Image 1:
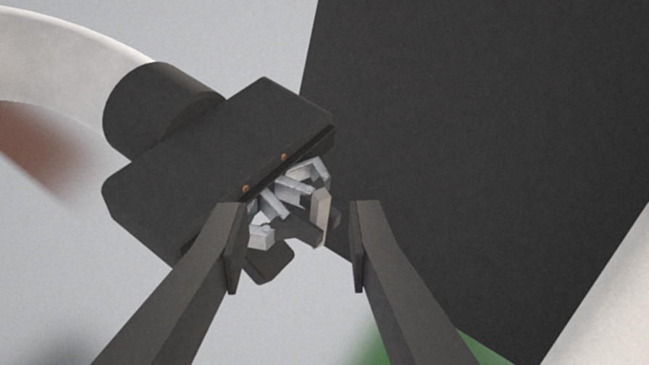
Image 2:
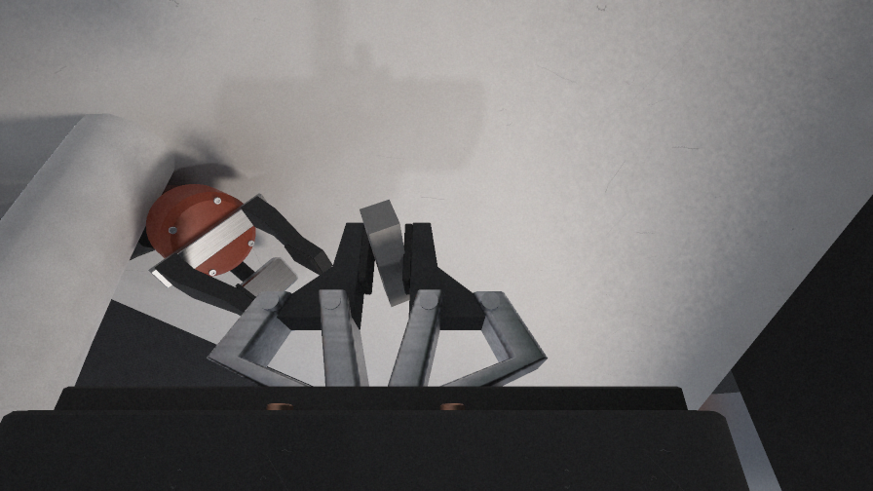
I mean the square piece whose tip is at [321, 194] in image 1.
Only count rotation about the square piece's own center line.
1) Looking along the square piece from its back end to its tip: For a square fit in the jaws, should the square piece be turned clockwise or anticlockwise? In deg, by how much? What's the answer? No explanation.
clockwise, 23°
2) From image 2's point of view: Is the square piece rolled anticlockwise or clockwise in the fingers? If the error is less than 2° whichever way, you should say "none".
anticlockwise
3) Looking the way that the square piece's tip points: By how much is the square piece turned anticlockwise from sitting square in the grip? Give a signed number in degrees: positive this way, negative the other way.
23
